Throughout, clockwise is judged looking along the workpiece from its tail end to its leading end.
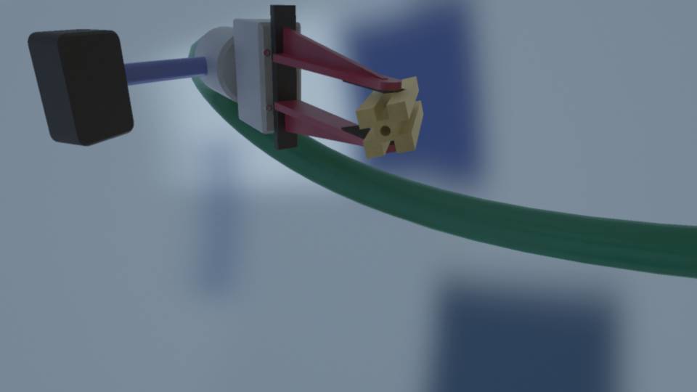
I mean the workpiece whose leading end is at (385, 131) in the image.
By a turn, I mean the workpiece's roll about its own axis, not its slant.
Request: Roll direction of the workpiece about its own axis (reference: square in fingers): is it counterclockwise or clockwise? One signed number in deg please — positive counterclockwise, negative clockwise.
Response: -16
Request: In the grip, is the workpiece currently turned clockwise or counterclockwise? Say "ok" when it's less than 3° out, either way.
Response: Clockwise
